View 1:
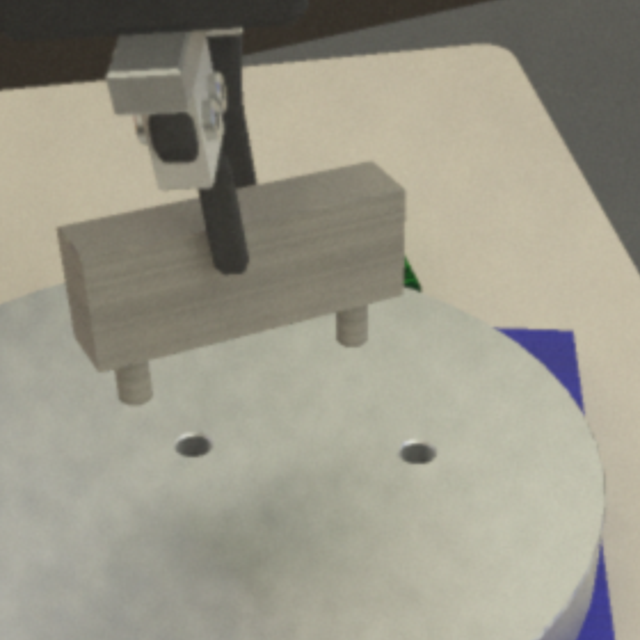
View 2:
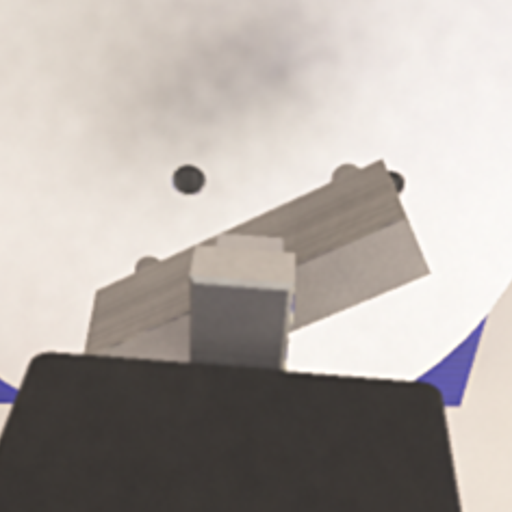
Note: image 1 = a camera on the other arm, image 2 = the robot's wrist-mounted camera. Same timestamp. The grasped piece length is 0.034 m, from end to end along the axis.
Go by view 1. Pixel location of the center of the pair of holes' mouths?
[306, 448]
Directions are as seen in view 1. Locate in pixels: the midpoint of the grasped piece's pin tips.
[247, 368]
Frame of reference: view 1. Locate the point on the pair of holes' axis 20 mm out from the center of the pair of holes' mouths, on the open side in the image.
[303, 365]
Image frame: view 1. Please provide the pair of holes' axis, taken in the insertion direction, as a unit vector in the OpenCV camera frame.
[-0.06, 0.70, 0.71]
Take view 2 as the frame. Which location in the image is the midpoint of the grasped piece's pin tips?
[244, 223]
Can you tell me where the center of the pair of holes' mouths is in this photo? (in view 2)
[289, 183]
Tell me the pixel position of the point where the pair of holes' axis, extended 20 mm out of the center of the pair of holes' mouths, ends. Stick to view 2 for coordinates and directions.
[297, 228]
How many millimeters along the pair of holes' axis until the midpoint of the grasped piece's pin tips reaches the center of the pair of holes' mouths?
19 mm
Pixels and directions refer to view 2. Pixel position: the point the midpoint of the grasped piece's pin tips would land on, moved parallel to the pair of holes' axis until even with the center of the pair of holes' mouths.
[241, 181]
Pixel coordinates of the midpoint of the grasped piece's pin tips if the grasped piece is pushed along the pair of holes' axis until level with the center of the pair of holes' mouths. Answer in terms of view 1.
[252, 446]
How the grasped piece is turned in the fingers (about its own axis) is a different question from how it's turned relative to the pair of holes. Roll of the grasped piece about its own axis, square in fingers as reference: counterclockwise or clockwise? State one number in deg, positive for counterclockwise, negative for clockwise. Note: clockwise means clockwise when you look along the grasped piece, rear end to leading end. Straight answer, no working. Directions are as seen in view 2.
29
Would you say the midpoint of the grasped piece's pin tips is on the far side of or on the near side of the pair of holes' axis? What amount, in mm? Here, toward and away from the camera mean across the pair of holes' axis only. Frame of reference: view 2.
near side, 2 mm
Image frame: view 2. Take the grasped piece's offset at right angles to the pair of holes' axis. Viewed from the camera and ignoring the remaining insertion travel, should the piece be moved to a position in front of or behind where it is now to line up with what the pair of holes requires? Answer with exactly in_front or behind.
behind
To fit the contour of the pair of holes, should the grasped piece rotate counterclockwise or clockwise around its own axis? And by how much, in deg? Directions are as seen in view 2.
clockwise, 29 degrees
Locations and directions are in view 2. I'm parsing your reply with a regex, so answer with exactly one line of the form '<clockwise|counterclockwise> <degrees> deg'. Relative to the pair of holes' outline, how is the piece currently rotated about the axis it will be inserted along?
counterclockwise 29 deg
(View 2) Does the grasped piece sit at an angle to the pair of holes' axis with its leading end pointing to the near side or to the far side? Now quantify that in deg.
far side, 1 degree
